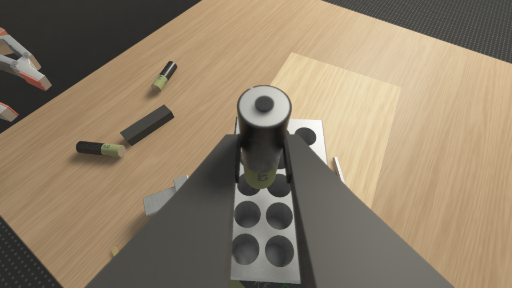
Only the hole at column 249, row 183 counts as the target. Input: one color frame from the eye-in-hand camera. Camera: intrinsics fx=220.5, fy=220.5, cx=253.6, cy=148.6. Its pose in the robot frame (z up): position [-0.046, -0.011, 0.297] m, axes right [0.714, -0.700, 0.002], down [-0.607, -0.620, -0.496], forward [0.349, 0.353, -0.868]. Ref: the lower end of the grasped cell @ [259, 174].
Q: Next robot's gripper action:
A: Tilt the grasped cell's tail end 2.8° away from the viewer, pivoting on its tip. Shift the grasped cell 6.9 mm to the left and 7.2 mm away from the viewer. Then slide it straight in.
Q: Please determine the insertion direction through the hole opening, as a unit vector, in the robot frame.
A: [0.00, 0.00, -1.00]
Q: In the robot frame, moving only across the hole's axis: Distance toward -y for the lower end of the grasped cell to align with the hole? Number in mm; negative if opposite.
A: -10.0
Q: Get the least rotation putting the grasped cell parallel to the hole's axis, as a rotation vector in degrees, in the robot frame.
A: [-2, 2, 0]
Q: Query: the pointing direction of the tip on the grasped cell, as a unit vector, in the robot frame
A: [0.04, 0.03, -1.00]
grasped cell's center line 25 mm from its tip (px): [261, 156]
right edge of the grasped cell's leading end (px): [275, 174]
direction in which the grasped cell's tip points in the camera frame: [0.00, 0.45, 0.89]
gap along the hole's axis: 34.5 mm
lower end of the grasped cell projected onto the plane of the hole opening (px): [258, 193]
